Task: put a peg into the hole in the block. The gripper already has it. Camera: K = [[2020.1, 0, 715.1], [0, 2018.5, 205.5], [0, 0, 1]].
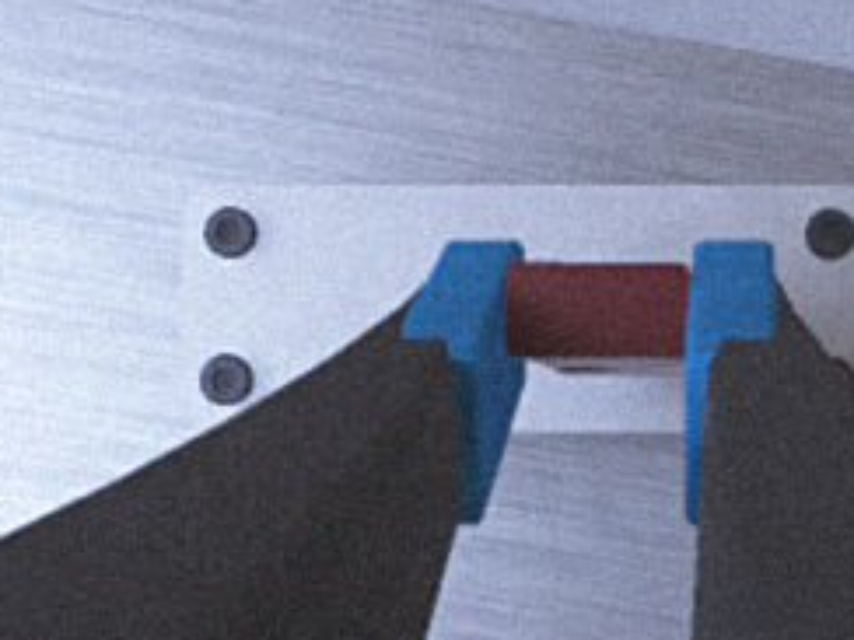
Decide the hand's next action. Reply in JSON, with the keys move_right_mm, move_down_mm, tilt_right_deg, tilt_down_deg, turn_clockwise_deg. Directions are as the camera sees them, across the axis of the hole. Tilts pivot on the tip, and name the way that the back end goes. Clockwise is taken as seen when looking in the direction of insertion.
{"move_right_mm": 0.0, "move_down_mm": -0.3, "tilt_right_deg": 0, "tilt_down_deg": 0, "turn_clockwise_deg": 0}
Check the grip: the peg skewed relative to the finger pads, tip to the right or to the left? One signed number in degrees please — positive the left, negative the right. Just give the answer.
0
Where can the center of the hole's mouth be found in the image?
(628, 330)
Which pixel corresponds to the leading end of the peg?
(621, 328)
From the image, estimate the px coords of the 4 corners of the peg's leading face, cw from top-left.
(546, 287), (697, 288), (697, 368), (545, 367)
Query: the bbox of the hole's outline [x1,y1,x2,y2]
[552, 288, 704, 372]
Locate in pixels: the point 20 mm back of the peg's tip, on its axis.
(609, 318)
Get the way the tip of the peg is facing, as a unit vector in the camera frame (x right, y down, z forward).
[0.01, 0.10, 0.99]
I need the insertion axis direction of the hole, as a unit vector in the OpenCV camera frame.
[0.01, 0.10, 0.99]
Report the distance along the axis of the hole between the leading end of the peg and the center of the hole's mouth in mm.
Hard to tell when looking along the axis: roughly 6 to 30 mm. A side view would help.
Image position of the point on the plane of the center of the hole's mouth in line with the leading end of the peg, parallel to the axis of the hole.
(628, 333)
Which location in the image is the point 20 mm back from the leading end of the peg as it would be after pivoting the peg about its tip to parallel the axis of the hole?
(609, 319)
